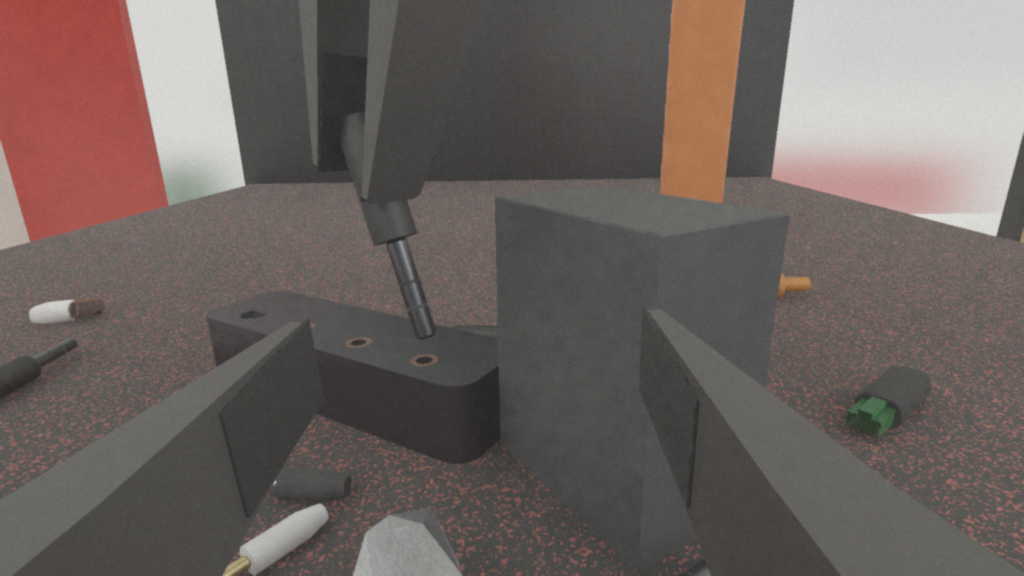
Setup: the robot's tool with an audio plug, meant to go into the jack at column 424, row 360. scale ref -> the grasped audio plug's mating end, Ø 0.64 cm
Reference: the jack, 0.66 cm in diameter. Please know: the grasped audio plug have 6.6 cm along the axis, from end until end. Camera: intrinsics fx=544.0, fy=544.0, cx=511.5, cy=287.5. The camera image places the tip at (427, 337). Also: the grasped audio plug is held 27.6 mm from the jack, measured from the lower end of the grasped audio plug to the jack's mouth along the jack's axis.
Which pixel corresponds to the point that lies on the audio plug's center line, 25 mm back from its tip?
(401, 255)
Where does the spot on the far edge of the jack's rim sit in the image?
(423, 356)
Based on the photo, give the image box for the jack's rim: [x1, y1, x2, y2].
[415, 356, 432, 363]
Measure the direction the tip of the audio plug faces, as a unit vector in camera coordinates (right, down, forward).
[0.29, 0.95, 0.09]
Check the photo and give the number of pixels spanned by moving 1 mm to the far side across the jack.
1.1
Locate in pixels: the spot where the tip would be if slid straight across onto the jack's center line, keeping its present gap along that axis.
(419, 292)
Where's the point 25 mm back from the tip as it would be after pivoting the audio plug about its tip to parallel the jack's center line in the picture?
(421, 254)
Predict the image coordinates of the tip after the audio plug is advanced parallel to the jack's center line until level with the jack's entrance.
(432, 420)
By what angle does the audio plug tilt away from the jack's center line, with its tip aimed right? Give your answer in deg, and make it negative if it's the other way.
13.5
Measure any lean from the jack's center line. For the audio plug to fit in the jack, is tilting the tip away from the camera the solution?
Yes
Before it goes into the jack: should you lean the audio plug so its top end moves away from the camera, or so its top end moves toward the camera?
toward
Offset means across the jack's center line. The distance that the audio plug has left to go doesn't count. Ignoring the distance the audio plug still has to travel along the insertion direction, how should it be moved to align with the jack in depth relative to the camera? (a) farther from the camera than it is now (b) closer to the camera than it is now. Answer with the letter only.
a
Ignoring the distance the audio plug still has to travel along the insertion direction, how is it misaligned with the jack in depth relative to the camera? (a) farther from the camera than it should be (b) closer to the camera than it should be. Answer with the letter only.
b
